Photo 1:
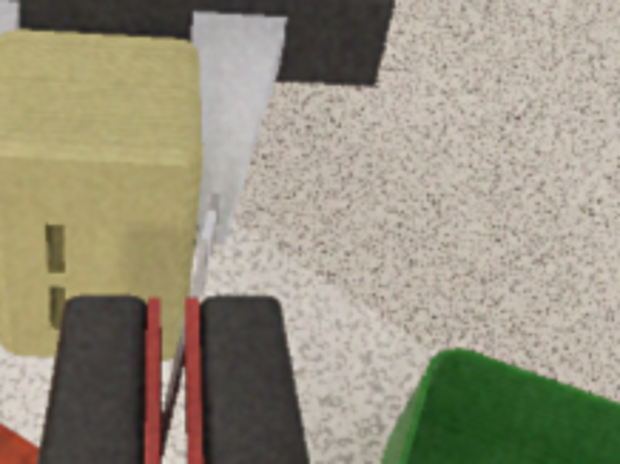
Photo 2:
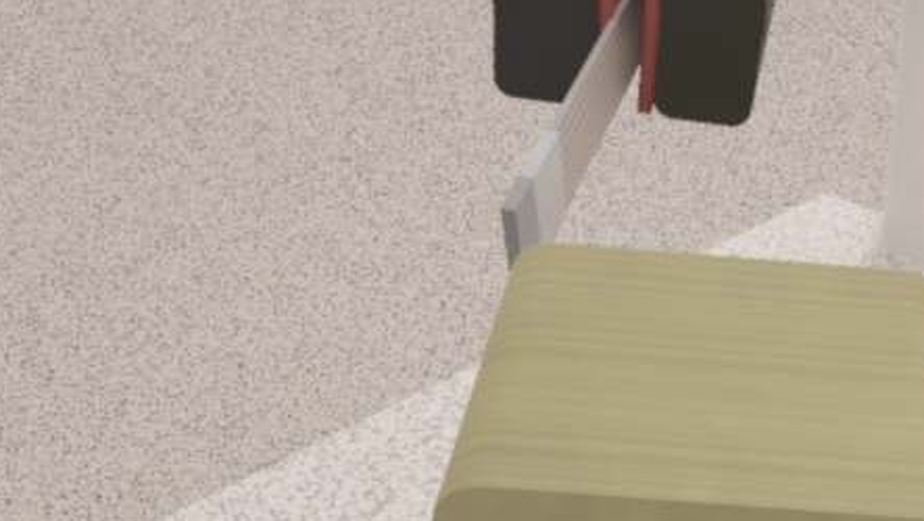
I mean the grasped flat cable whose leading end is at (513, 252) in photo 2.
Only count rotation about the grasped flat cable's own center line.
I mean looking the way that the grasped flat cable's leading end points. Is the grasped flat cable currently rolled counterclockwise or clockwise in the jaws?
Clockwise
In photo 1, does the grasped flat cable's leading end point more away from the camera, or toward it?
Away
